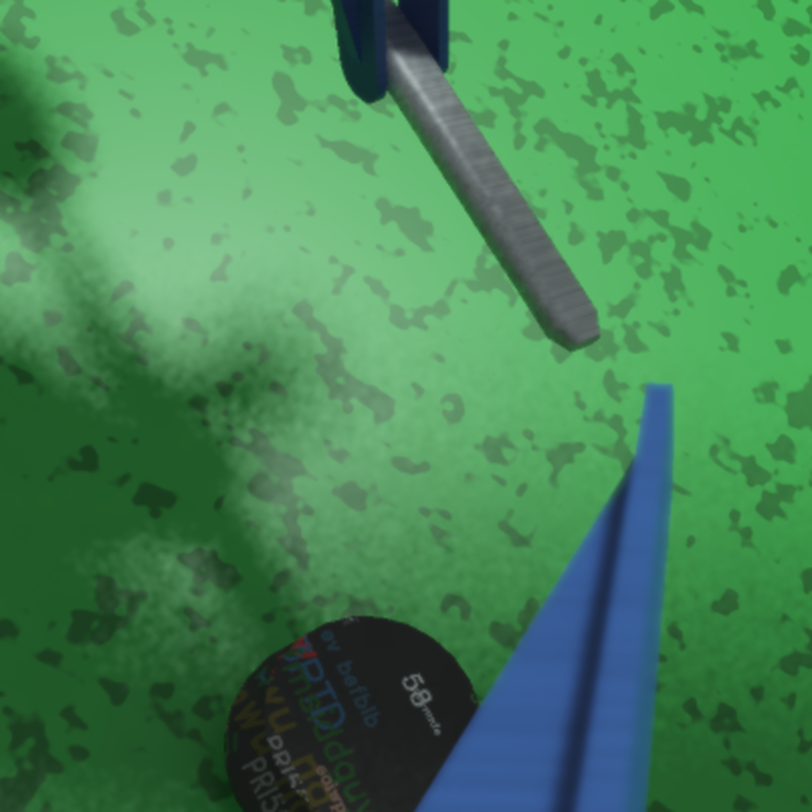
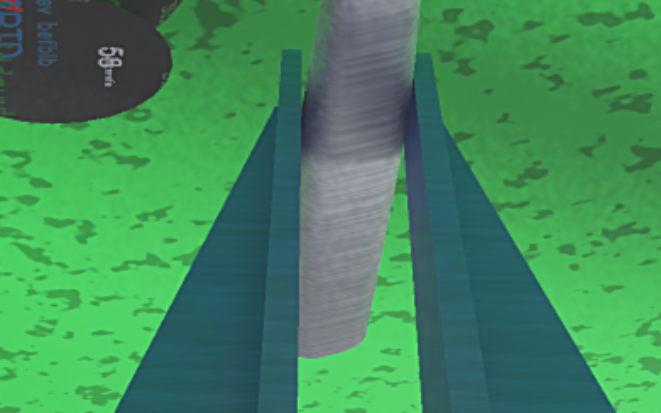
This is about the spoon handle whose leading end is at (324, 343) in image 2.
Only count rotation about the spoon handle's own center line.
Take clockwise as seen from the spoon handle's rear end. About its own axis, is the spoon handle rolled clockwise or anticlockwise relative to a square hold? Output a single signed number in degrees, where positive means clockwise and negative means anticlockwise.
-16.4
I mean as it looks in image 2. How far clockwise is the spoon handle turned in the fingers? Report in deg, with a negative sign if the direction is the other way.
-16.4
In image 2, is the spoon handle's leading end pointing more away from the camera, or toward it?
away
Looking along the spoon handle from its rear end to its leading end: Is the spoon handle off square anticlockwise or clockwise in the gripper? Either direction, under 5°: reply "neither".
anticlockwise
